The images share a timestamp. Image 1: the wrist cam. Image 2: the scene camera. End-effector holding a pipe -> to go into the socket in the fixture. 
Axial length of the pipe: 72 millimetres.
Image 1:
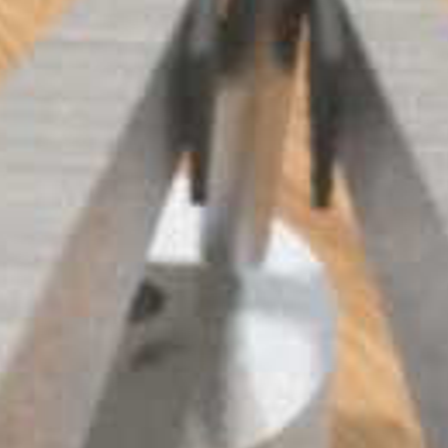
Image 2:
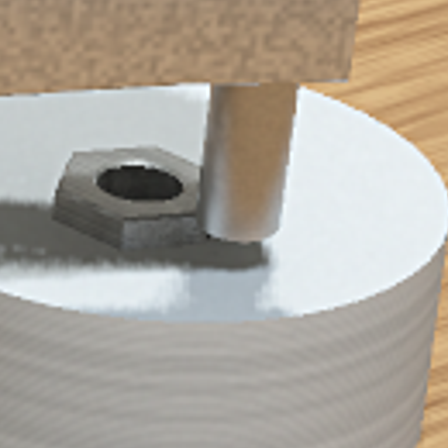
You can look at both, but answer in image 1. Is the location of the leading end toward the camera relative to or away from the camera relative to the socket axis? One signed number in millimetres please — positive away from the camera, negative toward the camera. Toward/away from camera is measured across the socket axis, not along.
7.4

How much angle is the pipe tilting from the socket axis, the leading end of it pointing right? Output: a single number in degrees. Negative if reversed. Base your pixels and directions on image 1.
-5

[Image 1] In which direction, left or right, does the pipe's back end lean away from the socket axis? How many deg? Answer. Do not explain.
5° right
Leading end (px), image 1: [232, 249]
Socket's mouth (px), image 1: [125, 297]
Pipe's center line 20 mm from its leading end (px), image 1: [251, 108]
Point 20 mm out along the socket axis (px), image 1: [121, 151]
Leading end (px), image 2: [237, 219]
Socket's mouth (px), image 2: [140, 181]
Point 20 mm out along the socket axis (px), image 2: [157, 4]
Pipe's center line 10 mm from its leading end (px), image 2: [248, 135]
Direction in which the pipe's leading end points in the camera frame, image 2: [-0.09, 0.77, 0.63]
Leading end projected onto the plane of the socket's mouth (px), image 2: [236, 233]
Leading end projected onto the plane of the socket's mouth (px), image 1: [232, 260]
